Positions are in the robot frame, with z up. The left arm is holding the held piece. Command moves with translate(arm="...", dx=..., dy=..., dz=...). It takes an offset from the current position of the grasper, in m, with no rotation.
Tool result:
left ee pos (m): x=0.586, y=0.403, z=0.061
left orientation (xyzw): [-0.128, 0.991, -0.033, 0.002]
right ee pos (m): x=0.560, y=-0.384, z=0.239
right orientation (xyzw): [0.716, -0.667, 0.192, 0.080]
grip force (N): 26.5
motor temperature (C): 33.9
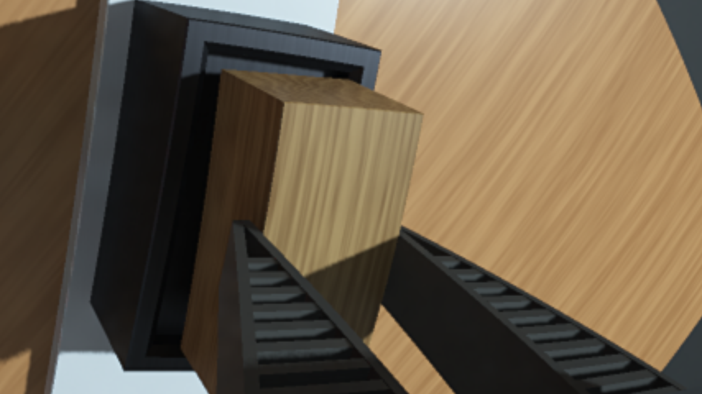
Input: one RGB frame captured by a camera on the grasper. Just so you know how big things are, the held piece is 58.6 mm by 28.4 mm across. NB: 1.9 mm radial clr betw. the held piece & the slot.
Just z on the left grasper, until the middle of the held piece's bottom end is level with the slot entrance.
translate(arm="left", dx=0.000, dy=0.000, dz=-0.001)

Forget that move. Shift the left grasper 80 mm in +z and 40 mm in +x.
translate(arm="left", dx=0.040, dy=0.000, dz=0.080)

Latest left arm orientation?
[-0.128, 0.991, -0.033, 0.002]
